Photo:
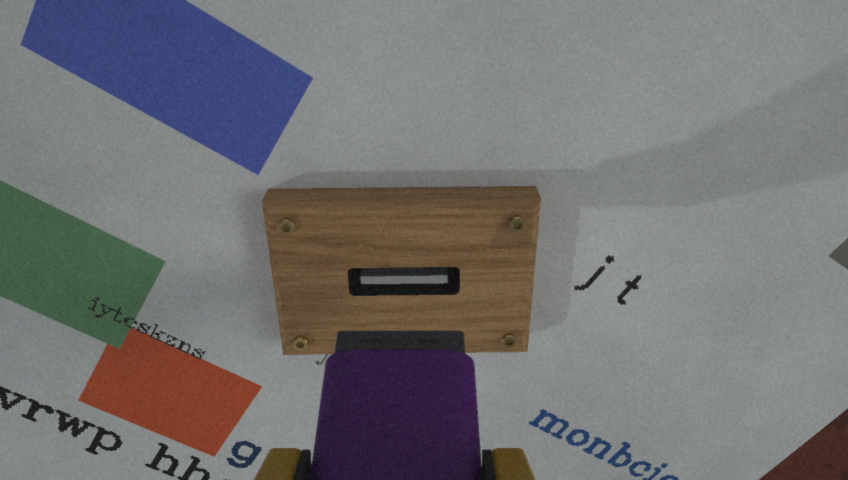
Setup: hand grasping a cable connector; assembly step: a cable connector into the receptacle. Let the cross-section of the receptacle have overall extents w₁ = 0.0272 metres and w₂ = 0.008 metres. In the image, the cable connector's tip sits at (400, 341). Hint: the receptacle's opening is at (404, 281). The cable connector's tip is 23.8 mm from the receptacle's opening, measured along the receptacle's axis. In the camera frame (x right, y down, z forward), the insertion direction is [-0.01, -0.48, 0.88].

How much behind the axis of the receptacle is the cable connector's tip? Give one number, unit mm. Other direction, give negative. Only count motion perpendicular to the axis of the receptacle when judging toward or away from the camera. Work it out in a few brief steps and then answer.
Tip at (400, 341), receptacle at (404, 281)
Gap along the axis ≈ 23.8 mm
Pushed straight in, it lands at (402, 281)
Its miss has a component of 0.3 px toward the viewer
Scale that way ≈ 3.48 px/mm
Offset = 0.3 / 3.48 = 0.1 mm
So: -0.1
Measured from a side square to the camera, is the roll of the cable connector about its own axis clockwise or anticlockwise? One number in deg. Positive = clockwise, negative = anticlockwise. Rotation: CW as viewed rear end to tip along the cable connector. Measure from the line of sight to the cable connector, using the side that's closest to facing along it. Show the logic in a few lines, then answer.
Across its tip, its midline runs from (338, 341) to (463, 341)
Square to the camera, that would run from (338, 339) to (463, 342)
So it's rolled about 3° anticlockwise
So: -3
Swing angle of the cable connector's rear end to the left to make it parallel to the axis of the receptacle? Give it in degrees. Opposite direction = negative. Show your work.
Tip at (400, 341)
30 mm back along its center line: (396, 474)
If it were straight, that would be at (397, 448)
The difference has a component of 0.0 px to the right
At about 5.74 px/mm, that's 0.0 / 5.74 = 0.0 mm
Its rear end leans asin(0.0 / 30) = 0° that way
So: 0
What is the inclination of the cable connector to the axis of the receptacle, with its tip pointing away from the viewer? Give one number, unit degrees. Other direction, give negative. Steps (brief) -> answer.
If it were straight, the cable connector would be seen about 37° from end-on
It's seen about 51° from end-on
Its rear end leans 51 - 37 = 14° away from the viewer, so its tip points toward the viewer
So: -14
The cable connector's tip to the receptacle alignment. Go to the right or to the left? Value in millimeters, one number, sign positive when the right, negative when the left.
0.3
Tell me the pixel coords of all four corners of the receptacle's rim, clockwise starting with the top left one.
(347, 268), (460, 266), (459, 294), (349, 296)
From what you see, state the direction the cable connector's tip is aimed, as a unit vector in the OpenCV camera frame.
[0.00, -0.68, 0.74]
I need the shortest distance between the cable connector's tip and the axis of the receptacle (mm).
0.3
